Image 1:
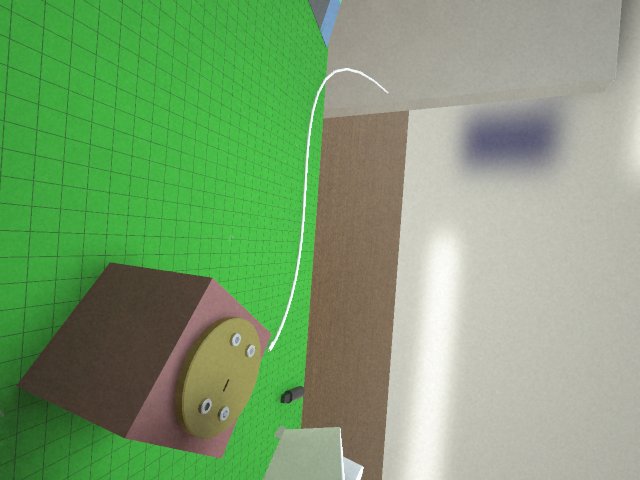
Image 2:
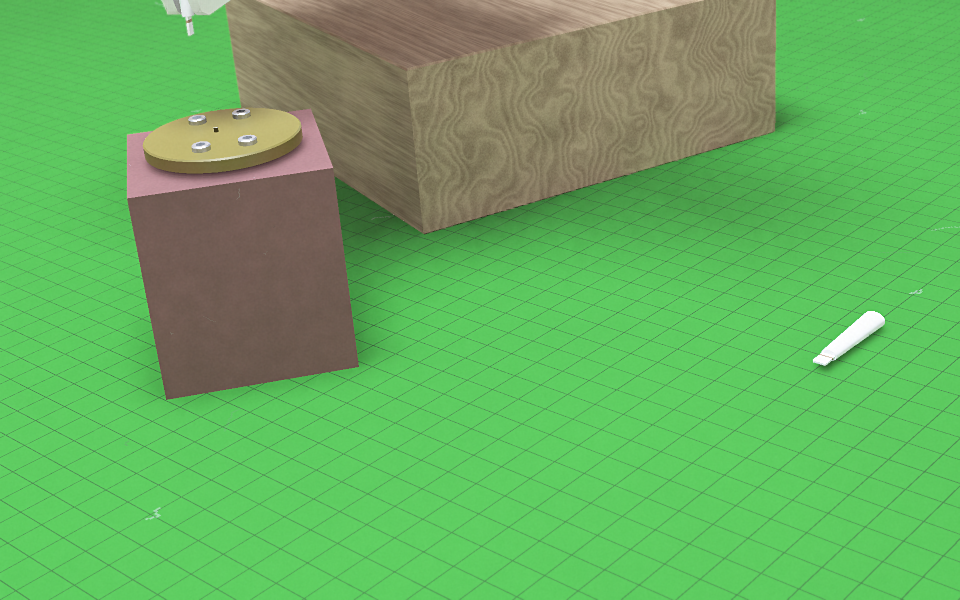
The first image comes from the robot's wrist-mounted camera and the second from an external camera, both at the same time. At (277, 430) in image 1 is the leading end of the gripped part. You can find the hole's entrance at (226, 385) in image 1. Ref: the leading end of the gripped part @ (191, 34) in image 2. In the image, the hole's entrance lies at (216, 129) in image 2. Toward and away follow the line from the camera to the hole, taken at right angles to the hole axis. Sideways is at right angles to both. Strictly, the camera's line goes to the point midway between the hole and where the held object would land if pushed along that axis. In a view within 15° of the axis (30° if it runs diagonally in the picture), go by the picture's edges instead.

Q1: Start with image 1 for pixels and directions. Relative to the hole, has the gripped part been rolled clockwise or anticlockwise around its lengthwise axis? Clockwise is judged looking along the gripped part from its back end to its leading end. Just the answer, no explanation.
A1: clockwise
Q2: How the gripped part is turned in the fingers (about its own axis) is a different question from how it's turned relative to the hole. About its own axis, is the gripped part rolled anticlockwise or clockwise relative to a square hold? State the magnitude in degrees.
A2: 15.2 degrees anticlockwise
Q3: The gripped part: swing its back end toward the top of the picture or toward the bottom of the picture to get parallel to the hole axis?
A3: up
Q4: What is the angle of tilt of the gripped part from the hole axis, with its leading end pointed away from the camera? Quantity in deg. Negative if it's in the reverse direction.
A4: 1.4
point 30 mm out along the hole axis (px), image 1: (301, 409)
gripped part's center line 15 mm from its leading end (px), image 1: (317, 454)
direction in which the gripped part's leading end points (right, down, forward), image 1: [-0.85, -0.17, 0.50]
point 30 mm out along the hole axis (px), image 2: (197, 15)
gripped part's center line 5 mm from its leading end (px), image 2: (188, 14)
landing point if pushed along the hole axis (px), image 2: (205, 122)
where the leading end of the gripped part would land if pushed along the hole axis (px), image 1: (219, 409)
